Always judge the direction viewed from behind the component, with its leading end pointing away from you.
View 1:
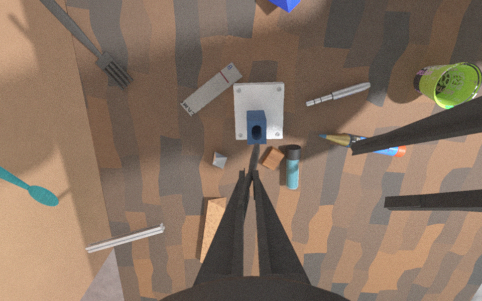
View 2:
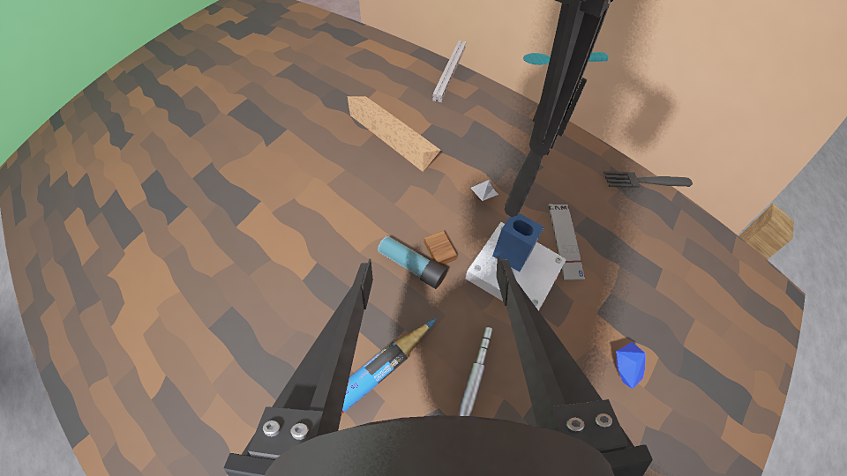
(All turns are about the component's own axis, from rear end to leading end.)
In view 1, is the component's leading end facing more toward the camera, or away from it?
away
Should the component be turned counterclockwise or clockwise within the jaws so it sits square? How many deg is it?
0 deg
